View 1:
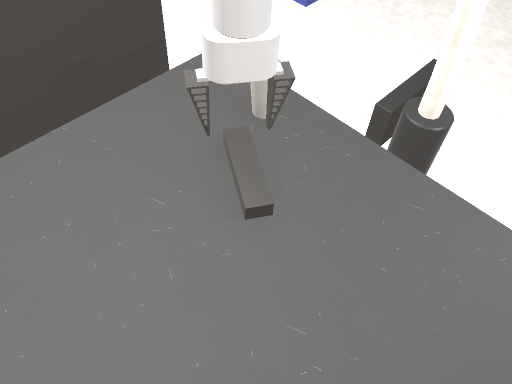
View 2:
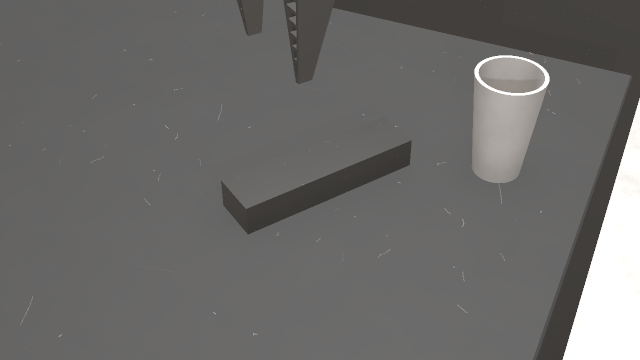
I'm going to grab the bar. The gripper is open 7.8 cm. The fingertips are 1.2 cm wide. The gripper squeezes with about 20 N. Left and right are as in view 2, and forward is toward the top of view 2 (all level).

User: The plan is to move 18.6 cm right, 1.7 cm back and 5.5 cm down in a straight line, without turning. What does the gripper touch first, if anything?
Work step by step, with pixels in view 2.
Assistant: Path of the gripper's tip: (277, 56) to (509, 125)
Height above the table: 12.9 cm to 7.4 cm
After 18.3 cm, a finger hits the cup at (475, 73).
Answer: The cup
